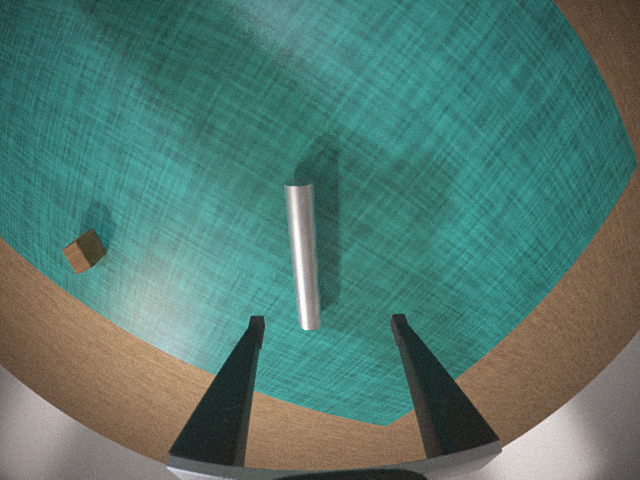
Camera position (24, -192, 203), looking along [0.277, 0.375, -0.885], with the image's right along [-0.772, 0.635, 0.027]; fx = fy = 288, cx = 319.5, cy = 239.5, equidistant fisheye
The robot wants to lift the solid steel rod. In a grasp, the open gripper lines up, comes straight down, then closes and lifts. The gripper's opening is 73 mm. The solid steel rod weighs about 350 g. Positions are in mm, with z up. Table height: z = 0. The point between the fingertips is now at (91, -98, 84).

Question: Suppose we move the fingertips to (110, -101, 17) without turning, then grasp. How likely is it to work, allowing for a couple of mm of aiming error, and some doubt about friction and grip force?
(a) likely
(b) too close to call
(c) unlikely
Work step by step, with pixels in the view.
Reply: Open fingertips: (256, 270) and (349, 270)
Their height above the table: 17 mm
Way in: clear.
The fingers overlap it by 4 mm from their tips.
They meet a corner or a slope.
That's too steep for friction to hold.
Answer: c
